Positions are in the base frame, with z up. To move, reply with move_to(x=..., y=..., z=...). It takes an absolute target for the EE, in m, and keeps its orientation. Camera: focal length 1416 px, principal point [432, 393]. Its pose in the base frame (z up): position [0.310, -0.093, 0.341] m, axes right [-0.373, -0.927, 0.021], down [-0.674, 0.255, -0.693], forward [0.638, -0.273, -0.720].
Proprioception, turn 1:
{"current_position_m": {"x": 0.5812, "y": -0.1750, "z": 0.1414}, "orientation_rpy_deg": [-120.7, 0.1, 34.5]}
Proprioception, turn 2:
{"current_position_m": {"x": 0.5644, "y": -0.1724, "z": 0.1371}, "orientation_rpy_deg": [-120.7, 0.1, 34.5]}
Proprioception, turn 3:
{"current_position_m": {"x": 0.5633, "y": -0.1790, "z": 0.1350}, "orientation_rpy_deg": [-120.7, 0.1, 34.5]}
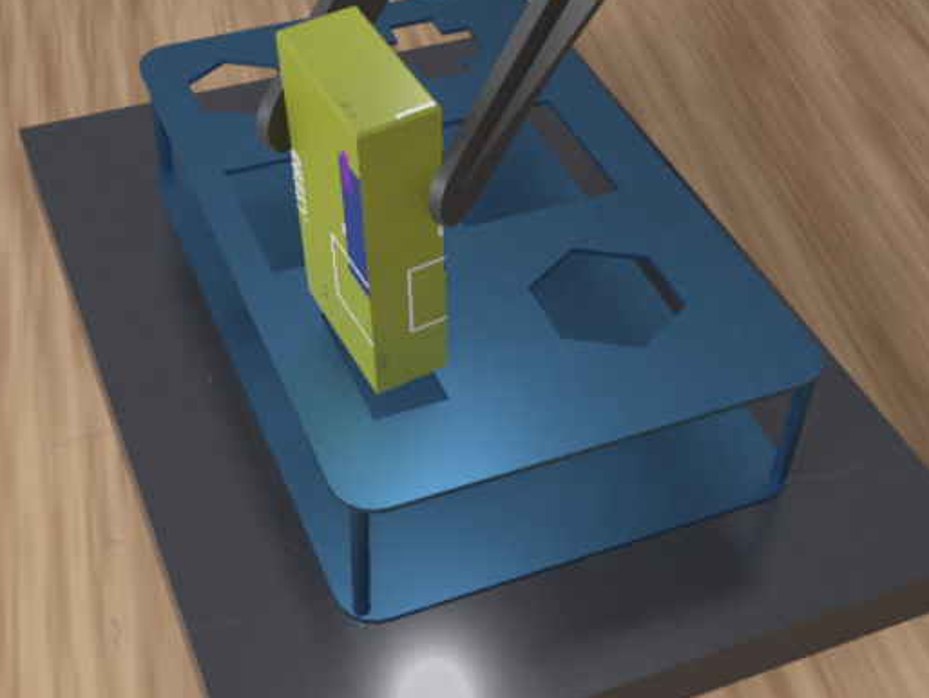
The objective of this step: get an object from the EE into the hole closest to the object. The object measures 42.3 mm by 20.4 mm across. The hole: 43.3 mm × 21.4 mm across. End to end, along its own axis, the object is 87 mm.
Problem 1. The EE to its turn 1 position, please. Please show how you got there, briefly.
Now at {"x": 0.5633, "y": -0.1790, "z": 0.1350}
Move by {"x": 0.0179, "y": 0.0040, "z": 0.0064}
x: 0.5633 + 0.0179 = 0.5812
y: -0.1790 + 0.0040 = -0.1750
z: 0.1350 + 0.0064 = 0.1414
=> move_to(x=0.5812, y=-0.1750, z=0.1414)

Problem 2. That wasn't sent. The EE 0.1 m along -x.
move_to(x=0.4633, y=-0.1790, z=0.1350)

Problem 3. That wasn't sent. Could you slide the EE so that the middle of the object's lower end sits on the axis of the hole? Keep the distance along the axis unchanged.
move_to(x=0.5610, y=-0.1799, z=0.1350)
